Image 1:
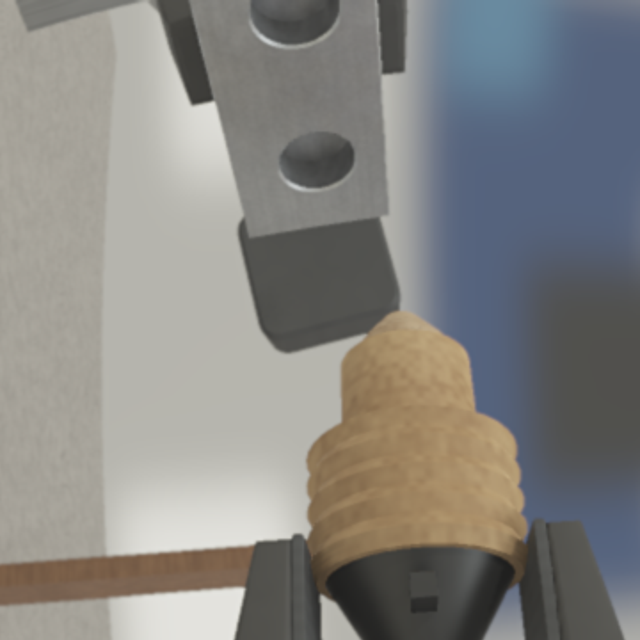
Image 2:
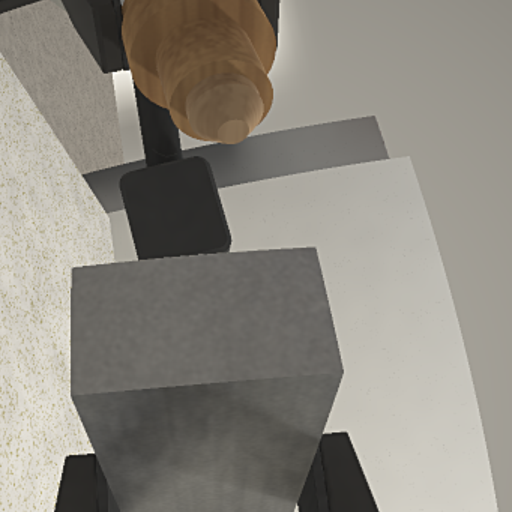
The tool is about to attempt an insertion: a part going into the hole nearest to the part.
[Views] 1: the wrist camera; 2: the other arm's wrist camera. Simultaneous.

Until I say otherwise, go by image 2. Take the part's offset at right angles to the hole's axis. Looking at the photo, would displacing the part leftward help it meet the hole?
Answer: Yes

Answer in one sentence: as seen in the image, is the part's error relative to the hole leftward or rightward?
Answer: Its error is rightward.

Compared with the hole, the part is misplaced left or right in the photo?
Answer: Right

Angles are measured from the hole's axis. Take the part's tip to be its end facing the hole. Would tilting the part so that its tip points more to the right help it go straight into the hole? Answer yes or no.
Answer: no

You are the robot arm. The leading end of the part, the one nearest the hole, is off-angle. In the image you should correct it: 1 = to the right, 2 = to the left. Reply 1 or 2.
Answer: 2

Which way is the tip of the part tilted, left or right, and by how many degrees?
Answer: Right, 6.1 degrees
